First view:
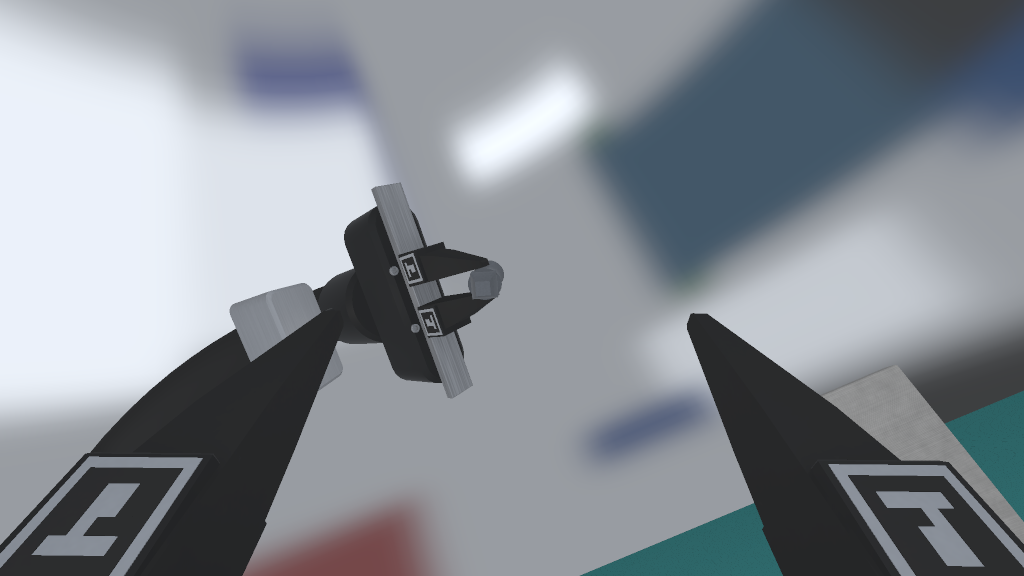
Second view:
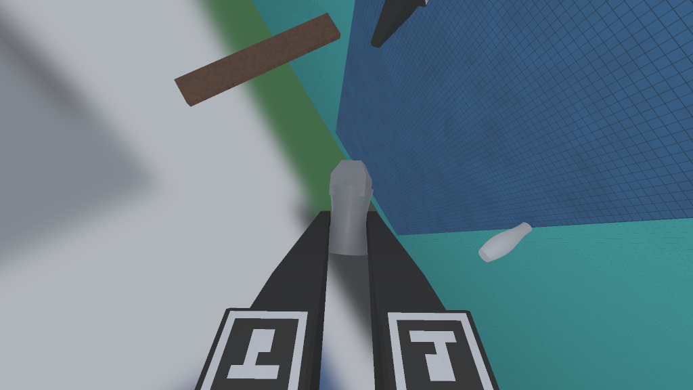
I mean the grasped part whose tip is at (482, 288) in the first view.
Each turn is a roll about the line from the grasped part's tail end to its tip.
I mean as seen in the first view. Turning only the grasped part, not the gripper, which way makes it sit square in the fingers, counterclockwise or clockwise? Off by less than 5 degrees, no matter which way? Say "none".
counterclockwise
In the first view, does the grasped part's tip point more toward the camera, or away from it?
toward
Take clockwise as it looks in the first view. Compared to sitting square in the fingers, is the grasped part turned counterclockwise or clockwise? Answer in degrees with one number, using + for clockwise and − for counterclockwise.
14
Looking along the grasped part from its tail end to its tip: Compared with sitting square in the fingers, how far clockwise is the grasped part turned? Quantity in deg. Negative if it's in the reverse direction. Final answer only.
-14
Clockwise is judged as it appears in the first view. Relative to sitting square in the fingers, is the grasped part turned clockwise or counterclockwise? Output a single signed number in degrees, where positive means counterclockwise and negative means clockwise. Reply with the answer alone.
-14
